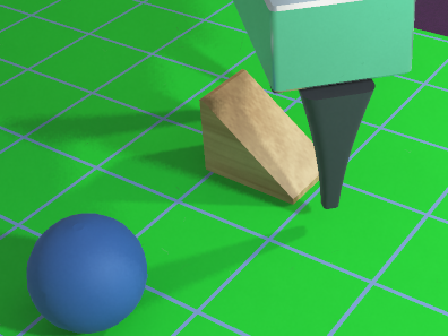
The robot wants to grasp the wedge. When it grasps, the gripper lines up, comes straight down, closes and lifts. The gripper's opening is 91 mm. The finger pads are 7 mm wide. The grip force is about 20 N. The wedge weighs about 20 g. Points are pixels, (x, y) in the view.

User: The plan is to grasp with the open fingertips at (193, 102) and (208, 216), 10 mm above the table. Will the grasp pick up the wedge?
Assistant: No.
